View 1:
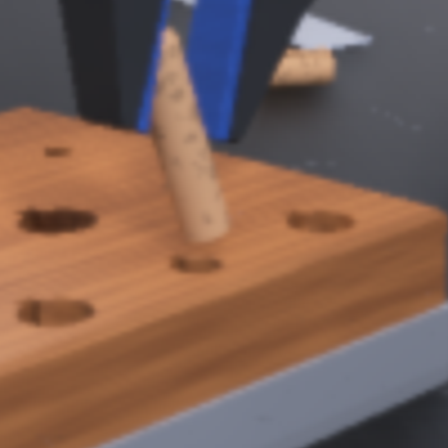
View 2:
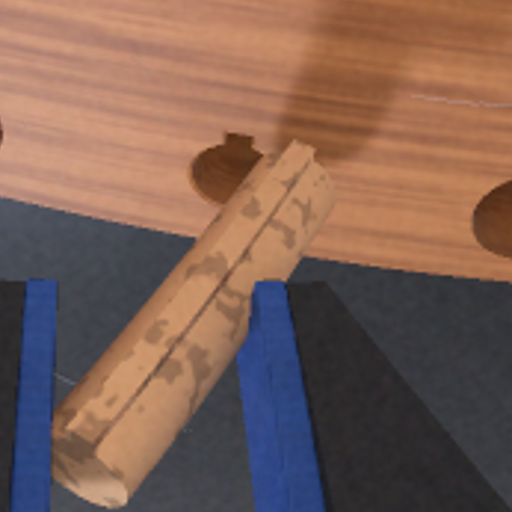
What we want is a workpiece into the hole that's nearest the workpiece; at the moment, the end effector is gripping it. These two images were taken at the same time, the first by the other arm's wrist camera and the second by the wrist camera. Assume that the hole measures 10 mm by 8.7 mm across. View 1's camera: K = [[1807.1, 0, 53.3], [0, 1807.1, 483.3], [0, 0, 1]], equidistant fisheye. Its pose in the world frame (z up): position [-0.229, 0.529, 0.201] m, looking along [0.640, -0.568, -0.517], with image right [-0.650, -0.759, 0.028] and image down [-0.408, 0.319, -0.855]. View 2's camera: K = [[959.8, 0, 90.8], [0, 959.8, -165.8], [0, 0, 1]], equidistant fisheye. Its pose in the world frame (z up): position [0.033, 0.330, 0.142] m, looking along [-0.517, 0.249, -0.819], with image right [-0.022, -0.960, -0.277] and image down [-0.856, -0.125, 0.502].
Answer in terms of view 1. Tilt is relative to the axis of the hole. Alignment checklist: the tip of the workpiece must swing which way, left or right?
left
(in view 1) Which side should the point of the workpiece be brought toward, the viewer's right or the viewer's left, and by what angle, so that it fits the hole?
The viewer's left, 13°
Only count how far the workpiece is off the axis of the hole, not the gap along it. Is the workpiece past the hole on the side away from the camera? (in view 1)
Yes
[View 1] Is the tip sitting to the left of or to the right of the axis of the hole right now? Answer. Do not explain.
right
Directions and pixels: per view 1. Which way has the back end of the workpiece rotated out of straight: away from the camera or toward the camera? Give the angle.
Toward the camera, 13°
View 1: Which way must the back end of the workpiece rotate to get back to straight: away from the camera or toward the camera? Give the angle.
Away from the camera, 13°
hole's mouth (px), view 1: (197, 263)
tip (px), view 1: (205, 228)
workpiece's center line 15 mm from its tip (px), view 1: (183, 151)
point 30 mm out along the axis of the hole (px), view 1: (192, 83)
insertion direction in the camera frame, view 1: [0.05, 0.90, 0.43]
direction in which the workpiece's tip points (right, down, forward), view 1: [0.28, 0.75, 0.59]
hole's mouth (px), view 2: (234, 178)
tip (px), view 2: (294, 186)
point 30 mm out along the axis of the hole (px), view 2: (166, 432)
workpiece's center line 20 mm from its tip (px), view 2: (187, 334)
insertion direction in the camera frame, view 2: [0.28, -0.39, 0.88]
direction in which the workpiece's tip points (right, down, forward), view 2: [0.56, -0.34, 0.75]
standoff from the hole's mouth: 4 mm
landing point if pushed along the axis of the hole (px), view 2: (299, 159)
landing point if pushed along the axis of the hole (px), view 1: (206, 249)
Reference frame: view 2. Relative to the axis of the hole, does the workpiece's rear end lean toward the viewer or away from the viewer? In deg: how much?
1° away
